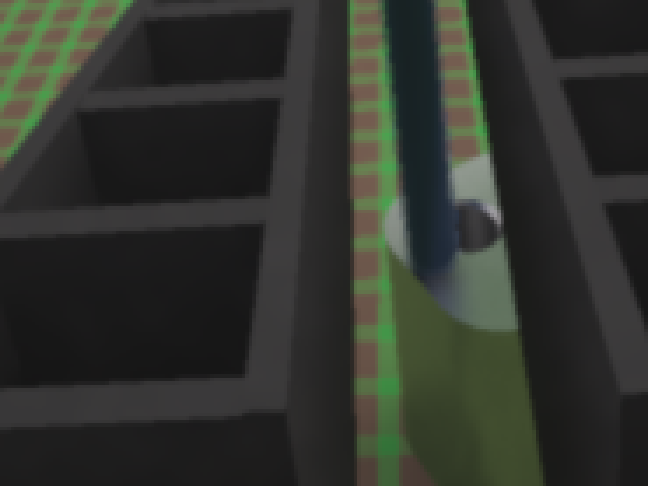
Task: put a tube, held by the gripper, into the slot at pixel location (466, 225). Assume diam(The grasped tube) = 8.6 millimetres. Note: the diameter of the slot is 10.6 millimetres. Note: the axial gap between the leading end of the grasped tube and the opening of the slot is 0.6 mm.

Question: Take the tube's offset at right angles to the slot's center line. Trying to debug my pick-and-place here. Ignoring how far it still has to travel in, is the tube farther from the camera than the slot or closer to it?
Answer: Closer
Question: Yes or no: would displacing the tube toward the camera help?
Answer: No
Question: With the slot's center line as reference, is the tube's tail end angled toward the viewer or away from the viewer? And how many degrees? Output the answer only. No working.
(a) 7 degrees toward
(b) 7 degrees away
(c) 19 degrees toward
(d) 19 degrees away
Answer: b
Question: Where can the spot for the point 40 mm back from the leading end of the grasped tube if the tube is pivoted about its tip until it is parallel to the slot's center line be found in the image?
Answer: (417, 47)
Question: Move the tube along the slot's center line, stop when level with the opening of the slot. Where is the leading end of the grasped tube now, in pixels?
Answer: (433, 262)
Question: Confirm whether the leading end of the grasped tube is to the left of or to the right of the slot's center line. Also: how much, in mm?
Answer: left, 5.8 mm
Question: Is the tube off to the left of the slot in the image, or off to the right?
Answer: It's off to the left.
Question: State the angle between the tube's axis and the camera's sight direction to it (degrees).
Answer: 52 degrees
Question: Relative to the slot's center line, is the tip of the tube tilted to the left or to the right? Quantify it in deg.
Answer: right, 1 degree
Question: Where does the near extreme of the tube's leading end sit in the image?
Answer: (433, 275)
